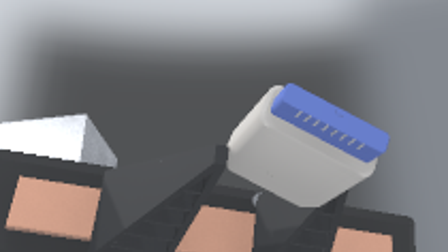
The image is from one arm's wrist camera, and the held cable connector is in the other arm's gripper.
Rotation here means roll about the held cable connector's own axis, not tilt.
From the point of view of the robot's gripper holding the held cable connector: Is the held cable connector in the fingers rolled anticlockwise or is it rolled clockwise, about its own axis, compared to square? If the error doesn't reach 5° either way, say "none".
Anticlockwise
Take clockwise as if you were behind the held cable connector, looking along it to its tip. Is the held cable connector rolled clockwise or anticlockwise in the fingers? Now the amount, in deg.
Anticlockwise, 17°
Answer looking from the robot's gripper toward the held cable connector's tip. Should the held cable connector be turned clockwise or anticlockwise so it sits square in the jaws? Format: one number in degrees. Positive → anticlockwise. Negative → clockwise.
-17
